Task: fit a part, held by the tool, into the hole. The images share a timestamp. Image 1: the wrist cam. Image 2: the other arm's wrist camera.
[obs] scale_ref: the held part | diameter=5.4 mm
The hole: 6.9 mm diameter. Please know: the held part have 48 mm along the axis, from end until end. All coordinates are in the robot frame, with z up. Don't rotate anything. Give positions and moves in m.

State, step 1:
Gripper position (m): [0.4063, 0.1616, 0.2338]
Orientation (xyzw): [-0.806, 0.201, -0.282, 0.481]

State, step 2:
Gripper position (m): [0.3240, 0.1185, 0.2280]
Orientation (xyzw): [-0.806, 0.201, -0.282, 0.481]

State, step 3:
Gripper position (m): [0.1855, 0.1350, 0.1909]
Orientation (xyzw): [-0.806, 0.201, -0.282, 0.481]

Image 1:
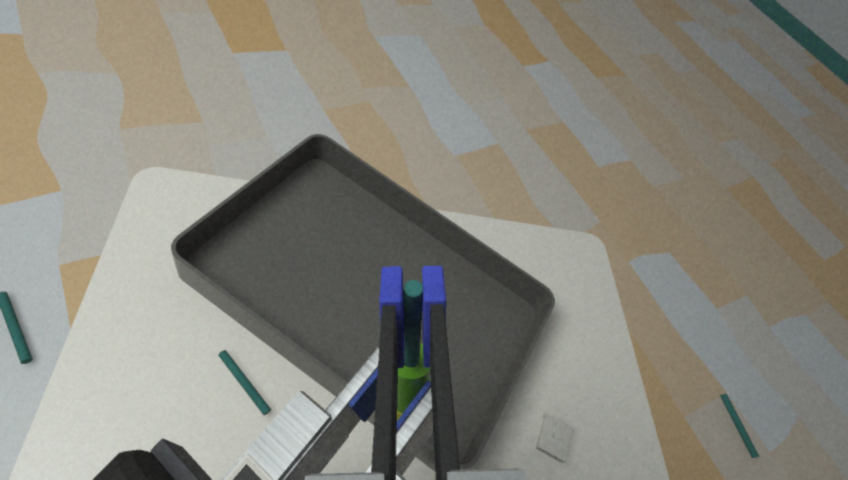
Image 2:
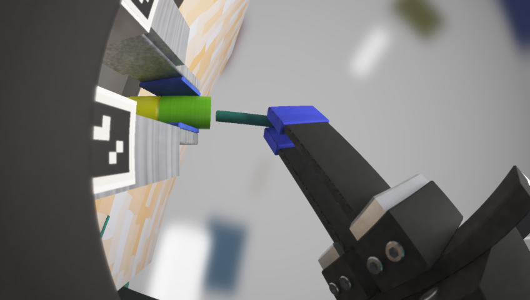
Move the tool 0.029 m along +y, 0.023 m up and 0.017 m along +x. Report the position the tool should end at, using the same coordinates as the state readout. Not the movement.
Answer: [0.2025, 0.1640, 0.2139]
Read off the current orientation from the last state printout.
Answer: [-0.806, 0.201, -0.282, 0.481]
